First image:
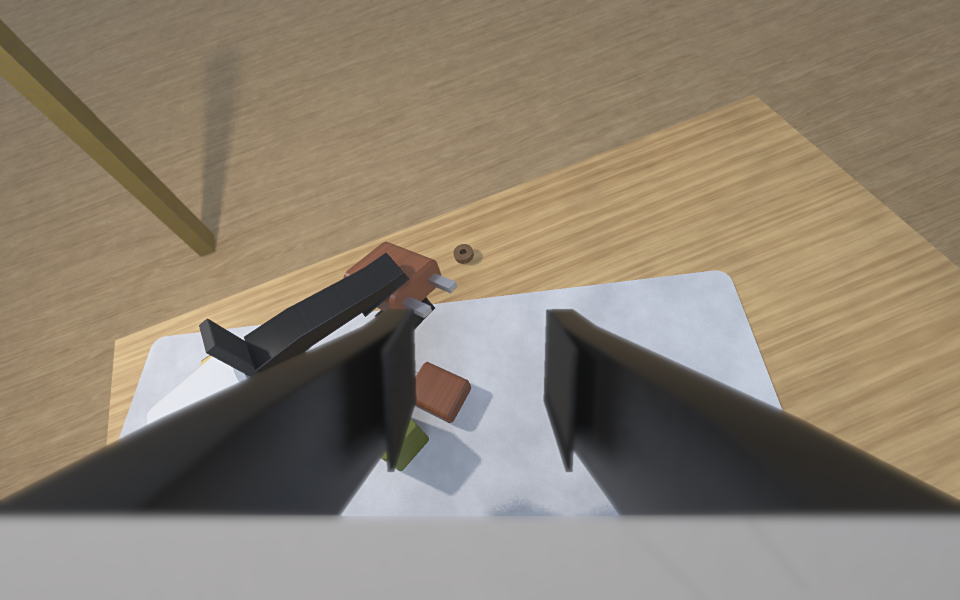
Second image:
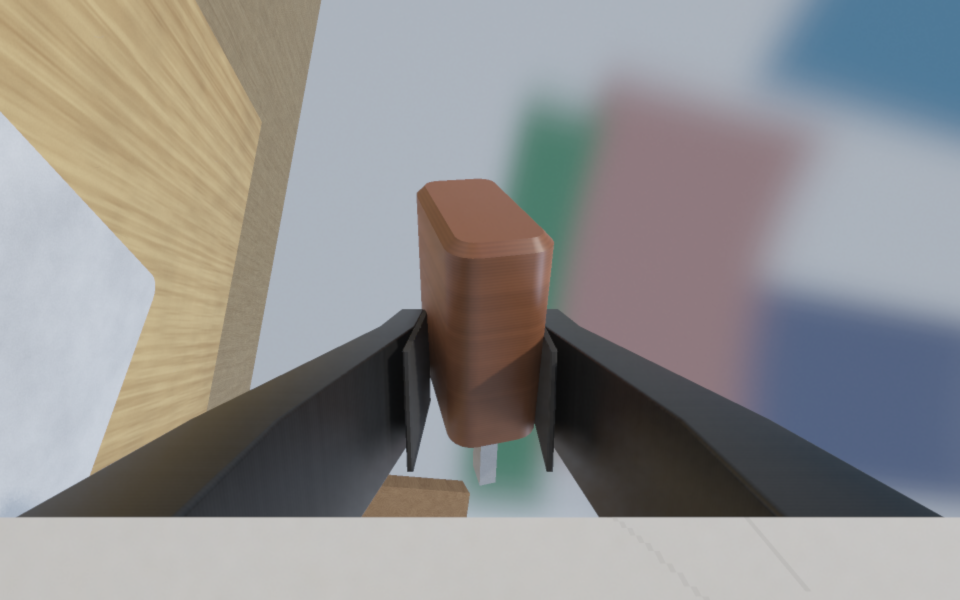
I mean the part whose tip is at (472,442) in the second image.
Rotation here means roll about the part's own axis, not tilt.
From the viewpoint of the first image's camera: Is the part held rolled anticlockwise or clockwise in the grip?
clockwise
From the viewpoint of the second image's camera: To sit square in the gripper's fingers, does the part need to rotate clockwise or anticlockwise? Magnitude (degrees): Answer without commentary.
16° clockwise
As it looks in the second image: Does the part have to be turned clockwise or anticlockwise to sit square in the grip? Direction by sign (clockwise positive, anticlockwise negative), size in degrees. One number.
16
